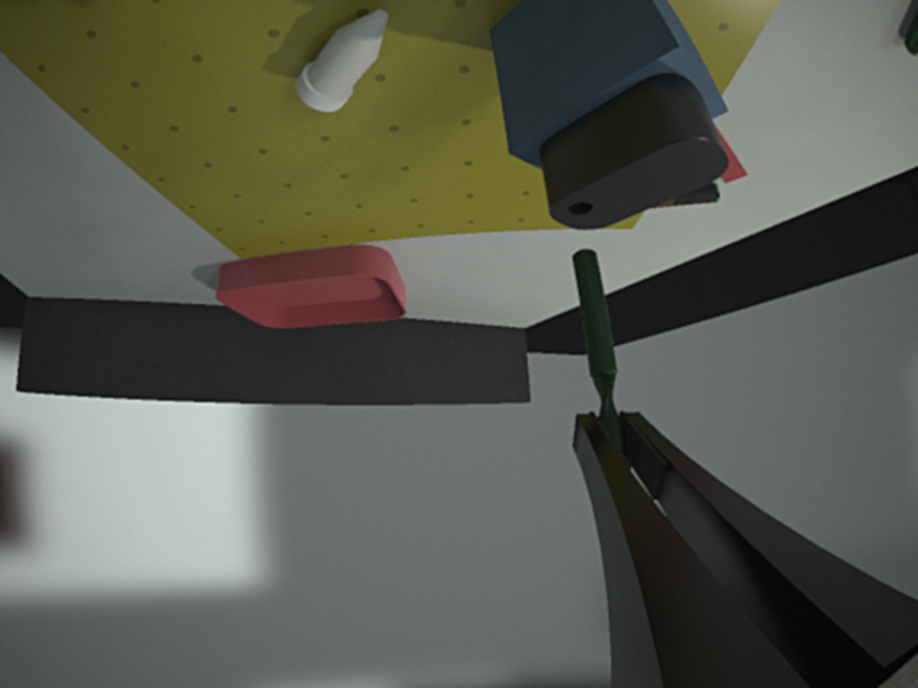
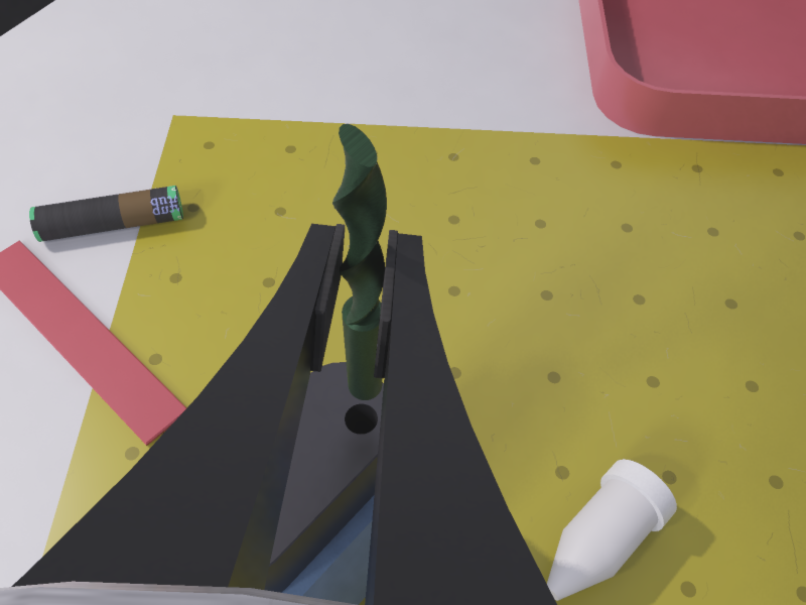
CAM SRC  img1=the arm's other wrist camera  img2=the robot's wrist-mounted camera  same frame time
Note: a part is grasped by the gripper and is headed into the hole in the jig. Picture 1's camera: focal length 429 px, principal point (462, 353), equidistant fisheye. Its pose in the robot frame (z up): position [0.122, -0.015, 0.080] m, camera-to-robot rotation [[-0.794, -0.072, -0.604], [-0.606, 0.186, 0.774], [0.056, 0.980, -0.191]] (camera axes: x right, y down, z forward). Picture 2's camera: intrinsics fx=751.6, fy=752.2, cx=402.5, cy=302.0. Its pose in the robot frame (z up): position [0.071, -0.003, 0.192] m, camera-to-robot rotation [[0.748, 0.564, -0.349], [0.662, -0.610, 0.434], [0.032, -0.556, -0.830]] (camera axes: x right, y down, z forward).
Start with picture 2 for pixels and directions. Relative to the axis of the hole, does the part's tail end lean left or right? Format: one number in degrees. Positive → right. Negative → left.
0

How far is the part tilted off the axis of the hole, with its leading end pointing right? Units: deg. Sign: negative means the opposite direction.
0

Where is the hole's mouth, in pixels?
(361, 418)

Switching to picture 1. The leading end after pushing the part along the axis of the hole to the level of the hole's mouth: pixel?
(576, 210)

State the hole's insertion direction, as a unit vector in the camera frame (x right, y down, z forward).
[-0.06, -0.98, 0.19]

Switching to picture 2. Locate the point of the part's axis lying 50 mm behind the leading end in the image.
(362, 292)

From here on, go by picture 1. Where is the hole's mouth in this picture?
(580, 208)

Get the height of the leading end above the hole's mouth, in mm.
16.5 mm

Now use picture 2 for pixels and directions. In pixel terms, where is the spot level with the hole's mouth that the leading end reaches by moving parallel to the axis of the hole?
(365, 414)

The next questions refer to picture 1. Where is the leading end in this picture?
(583, 253)

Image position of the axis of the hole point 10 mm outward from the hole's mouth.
(585, 234)

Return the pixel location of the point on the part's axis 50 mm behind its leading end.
(607, 401)

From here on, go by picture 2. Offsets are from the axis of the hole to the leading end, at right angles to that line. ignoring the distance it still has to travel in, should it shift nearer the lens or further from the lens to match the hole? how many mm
nearer the lens, 1.4 mm

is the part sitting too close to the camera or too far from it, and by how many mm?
too far from the camera, 1.4 mm

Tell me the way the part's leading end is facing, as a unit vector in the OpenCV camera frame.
[-0.03, 0.45, 0.89]

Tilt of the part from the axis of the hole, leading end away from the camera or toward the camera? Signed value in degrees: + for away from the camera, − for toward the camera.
7

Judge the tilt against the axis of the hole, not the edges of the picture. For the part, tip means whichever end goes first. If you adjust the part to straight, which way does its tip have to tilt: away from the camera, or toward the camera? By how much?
Toward the camera, 7 degrees

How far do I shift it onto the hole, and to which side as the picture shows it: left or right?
1.3 mm to the left

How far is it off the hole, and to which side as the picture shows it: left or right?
1.3 mm to the right

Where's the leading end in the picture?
(365, 385)

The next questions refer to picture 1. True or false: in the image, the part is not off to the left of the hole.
False

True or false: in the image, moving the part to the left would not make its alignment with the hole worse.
False

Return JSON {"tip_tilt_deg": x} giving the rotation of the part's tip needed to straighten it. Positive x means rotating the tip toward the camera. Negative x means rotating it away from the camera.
{"tip_tilt_deg": 7}
